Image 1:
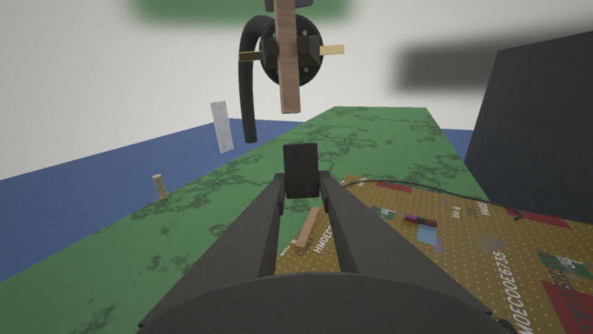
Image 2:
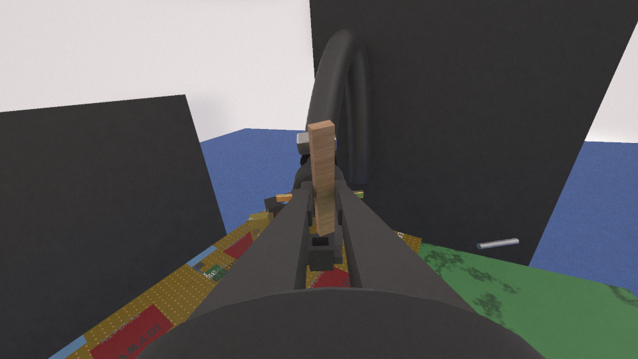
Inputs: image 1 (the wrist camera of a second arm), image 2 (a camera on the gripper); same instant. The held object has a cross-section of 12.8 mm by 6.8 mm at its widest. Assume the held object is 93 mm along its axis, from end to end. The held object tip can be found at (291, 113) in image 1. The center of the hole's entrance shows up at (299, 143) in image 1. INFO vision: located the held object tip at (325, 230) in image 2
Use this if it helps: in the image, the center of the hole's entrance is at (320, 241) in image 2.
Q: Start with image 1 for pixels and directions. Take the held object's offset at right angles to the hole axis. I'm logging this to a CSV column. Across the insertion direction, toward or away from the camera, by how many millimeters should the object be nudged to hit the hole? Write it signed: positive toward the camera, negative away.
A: 5

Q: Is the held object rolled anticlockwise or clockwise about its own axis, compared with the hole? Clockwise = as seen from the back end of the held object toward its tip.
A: Anticlockwise

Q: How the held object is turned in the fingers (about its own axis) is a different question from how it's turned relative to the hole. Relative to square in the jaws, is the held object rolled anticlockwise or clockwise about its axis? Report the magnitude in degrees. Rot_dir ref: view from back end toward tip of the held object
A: Anticlockwise, 21°
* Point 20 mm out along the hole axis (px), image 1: (298, 115)
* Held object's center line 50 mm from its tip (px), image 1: (286, 39)
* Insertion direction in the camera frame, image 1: [0.06, 0.99, 0.13]
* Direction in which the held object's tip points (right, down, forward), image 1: [0.06, 0.99, 0.13]
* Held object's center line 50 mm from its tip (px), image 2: (323, 185)
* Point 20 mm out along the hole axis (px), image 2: (319, 227)
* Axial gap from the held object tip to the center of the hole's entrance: 22 mm
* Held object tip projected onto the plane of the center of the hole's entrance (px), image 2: (326, 246)
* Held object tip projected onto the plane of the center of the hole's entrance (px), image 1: (292, 143)

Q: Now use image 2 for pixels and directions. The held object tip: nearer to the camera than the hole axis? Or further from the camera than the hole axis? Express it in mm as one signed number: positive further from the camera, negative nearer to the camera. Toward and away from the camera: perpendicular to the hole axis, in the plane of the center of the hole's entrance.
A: -5

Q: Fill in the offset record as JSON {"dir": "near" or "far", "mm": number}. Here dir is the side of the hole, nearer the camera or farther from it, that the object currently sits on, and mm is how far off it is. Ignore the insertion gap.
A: {"dir": "near", "mm": 5}
